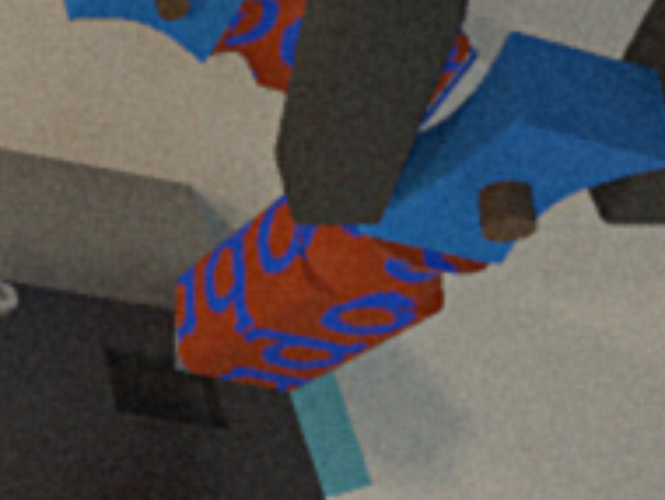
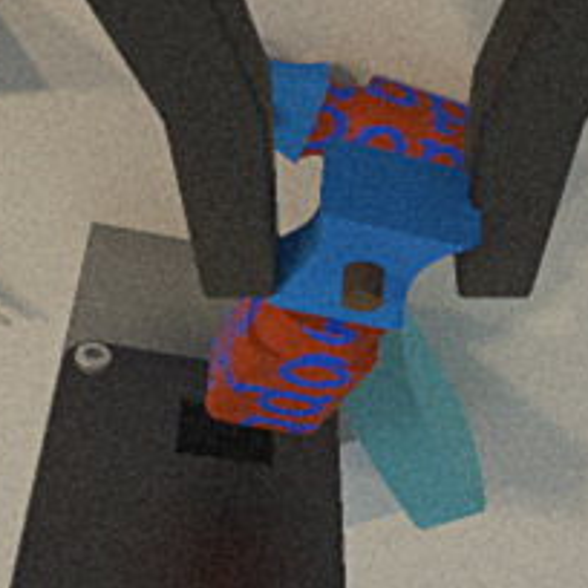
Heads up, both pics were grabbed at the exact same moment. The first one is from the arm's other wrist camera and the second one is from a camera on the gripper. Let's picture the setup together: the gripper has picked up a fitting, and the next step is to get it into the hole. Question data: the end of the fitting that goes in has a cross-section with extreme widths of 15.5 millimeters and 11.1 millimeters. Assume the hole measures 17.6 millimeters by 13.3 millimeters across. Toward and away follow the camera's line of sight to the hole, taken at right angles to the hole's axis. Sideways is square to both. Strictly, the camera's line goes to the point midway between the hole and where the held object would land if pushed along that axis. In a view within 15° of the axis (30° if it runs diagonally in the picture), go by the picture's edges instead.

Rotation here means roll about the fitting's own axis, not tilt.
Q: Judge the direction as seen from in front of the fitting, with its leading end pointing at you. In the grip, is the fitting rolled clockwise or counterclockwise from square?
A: counterclockwise

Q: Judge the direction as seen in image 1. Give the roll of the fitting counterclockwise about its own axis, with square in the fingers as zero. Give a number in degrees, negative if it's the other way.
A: -5
